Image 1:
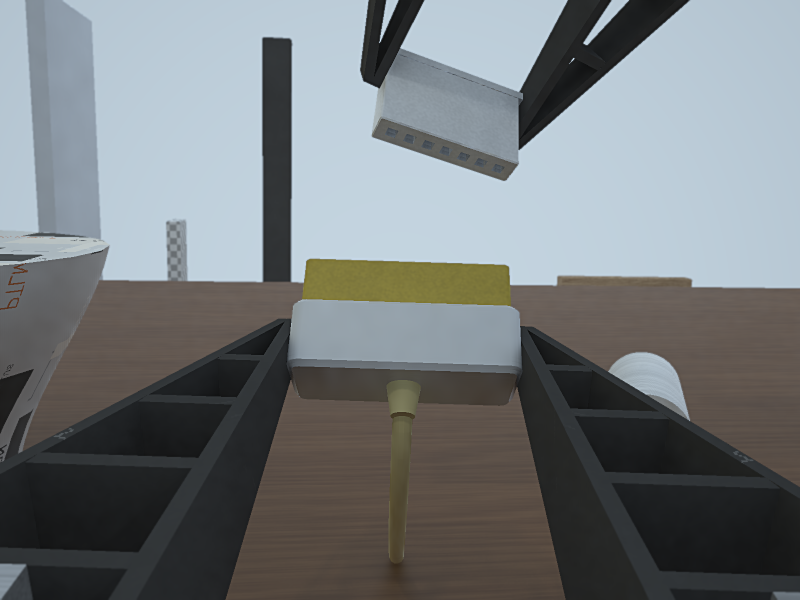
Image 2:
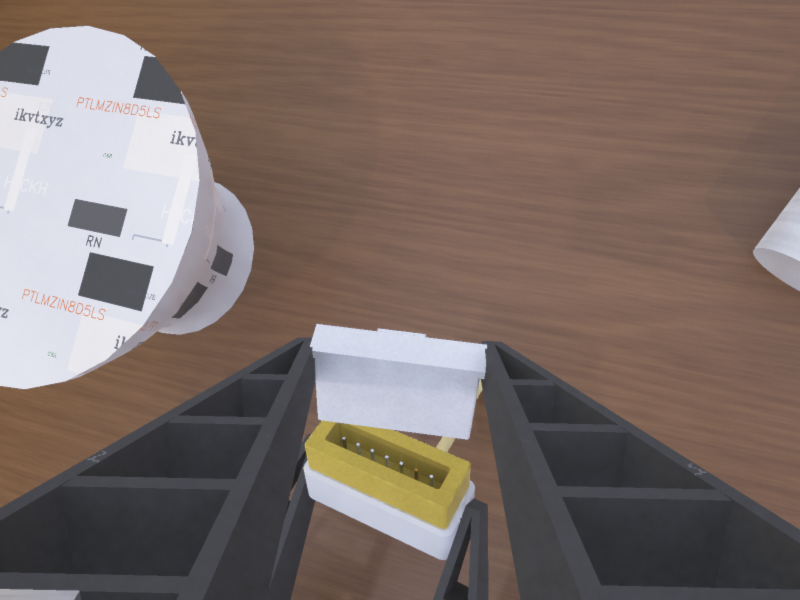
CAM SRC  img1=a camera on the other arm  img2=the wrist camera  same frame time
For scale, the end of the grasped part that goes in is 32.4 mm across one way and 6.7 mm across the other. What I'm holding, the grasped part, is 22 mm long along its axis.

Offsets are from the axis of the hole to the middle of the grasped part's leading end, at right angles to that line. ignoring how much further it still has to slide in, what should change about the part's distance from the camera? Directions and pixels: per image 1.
make it farther
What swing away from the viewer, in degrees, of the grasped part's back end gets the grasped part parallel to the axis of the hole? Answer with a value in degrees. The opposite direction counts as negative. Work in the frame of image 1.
-2
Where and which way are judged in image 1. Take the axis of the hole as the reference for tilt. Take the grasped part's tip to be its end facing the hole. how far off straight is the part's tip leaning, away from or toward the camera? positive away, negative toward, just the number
-2°
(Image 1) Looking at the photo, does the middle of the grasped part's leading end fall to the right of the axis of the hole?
Yes
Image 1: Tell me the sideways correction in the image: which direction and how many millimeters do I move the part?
Left, 8 mm
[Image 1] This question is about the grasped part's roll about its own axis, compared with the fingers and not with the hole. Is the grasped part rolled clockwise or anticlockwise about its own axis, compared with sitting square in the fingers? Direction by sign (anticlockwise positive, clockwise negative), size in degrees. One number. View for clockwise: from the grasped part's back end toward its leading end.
-7
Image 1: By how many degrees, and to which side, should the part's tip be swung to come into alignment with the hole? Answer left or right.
3 degrees, right
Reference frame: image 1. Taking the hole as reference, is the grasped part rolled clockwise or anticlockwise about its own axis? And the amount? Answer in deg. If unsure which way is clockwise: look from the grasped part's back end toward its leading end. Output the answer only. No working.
Anticlockwise, 20°
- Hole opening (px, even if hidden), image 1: (407, 280)
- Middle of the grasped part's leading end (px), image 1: (445, 151)
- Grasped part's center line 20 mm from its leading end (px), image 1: (450, 87)
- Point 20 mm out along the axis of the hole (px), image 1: (409, 202)
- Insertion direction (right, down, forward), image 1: [-0.03, 0.87, -0.49]
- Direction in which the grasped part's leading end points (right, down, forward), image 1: [-0.08, 0.85, -0.52]
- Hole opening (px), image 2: (386, 453)
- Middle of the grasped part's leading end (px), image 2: (395, 418)
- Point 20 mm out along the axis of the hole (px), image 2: (383, 404)
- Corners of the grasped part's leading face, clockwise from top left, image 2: (323, 396), (471, 415), (469, 440), (317, 420)
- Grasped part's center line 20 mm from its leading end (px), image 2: (398, 355)
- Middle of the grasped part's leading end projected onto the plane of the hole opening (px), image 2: (398, 489)
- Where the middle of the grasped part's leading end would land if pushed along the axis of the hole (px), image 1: (445, 260)
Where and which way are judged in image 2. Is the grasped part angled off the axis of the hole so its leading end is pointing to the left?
Yes
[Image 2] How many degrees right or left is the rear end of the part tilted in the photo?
4° right.
